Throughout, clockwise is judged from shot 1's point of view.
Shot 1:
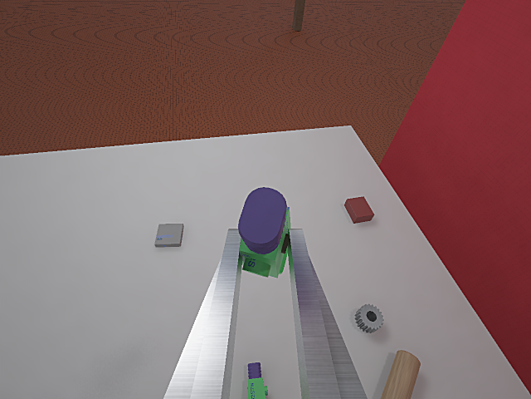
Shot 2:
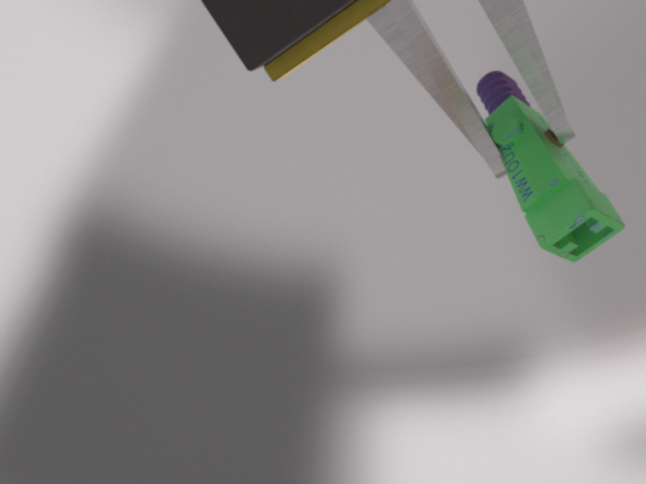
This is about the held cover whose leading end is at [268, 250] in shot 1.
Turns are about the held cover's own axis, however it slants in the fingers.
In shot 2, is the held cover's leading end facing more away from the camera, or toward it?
Toward

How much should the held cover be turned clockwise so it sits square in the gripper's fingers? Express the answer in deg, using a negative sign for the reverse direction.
-16
